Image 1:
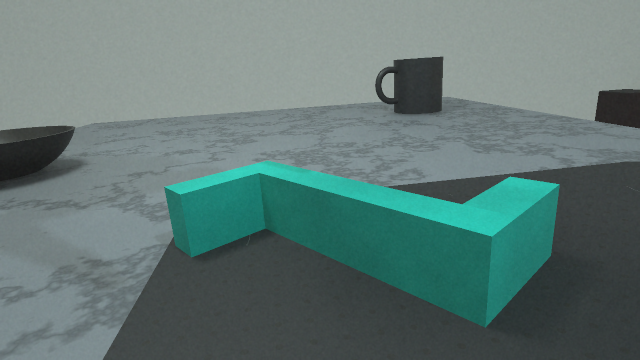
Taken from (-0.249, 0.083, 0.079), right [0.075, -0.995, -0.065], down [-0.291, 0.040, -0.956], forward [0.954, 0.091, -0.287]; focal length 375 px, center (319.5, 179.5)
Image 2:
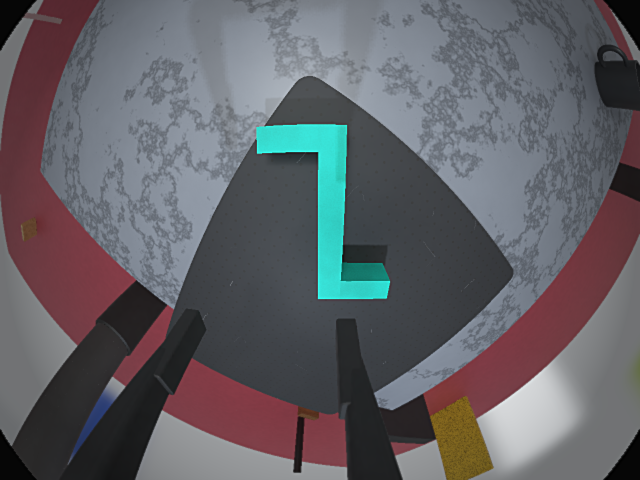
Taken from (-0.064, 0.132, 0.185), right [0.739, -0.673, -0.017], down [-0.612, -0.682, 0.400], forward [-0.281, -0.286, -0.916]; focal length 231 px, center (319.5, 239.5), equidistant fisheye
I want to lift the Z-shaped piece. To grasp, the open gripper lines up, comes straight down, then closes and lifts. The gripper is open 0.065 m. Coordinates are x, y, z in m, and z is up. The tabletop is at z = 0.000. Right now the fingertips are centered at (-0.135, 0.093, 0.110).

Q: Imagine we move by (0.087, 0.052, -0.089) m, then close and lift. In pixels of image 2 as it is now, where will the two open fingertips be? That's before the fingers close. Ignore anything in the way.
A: (280, 117) and (374, 117)

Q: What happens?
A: A finger hits the Z-shaped piece on the way in.

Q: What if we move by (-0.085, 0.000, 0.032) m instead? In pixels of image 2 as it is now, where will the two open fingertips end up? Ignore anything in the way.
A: (138, 396) and (221, 424)

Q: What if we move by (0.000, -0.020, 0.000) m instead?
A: (234, 343) and (361, 348)

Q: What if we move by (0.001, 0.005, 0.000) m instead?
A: (196, 313) and (329, 322)

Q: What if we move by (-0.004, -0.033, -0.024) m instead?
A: (258, 328) and (363, 331)
